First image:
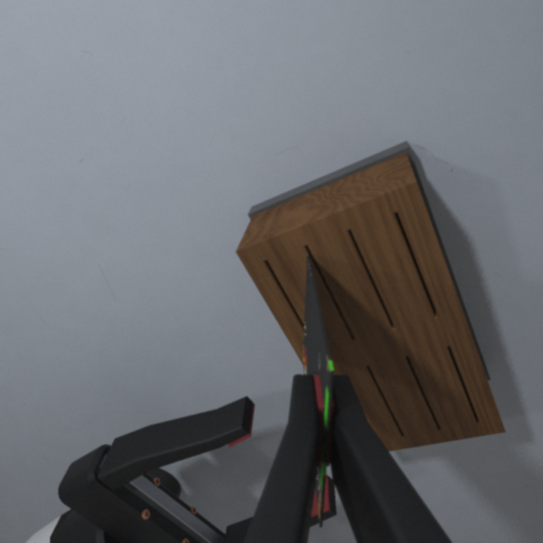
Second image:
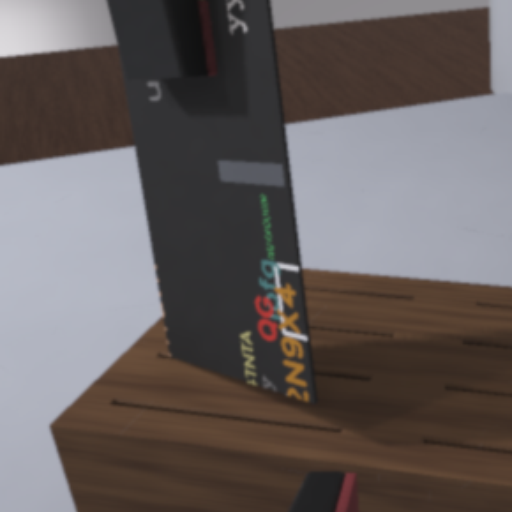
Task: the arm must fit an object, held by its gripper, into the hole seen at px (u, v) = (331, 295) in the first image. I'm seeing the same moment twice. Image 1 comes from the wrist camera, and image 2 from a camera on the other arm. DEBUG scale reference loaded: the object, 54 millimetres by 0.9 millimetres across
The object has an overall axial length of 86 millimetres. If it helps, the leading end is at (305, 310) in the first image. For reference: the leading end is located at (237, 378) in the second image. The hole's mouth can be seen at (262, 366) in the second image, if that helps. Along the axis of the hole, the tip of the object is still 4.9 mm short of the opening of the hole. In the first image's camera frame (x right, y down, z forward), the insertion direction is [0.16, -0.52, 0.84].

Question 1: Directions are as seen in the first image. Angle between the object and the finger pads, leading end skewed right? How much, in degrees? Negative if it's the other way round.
0.0

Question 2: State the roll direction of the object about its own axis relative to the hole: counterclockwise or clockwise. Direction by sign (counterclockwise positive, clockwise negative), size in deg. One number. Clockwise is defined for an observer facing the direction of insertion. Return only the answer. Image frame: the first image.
-26.7

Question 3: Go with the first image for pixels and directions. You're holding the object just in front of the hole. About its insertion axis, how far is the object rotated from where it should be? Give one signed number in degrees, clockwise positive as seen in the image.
+26.7°

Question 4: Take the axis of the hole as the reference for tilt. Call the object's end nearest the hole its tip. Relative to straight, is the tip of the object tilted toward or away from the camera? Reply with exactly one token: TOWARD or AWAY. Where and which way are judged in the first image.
AWAY

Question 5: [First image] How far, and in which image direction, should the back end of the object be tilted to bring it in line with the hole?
8.0° to the left

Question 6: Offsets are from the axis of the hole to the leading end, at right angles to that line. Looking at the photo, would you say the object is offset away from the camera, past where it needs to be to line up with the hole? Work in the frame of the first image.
Yes

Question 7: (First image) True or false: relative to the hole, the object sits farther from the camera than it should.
True

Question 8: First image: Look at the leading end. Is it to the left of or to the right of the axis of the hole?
left

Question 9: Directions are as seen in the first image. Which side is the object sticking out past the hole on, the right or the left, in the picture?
left
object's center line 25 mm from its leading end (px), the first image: (309, 338)
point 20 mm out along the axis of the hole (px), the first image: (328, 323)
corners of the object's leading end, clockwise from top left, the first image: (306, 256), (309, 256), (304, 358), (302, 358)
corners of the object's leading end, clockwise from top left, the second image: (172, 358), (175, 357), (313, 401), (310, 403)
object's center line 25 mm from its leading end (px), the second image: (222, 271)
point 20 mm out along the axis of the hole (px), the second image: (250, 294)
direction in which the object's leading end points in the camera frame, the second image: [0.06, 0.96, 0.26]
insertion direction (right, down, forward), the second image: [0.01, 0.88, 0.47]
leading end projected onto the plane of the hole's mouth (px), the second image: (240, 395)
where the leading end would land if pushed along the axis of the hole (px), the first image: (306, 303)
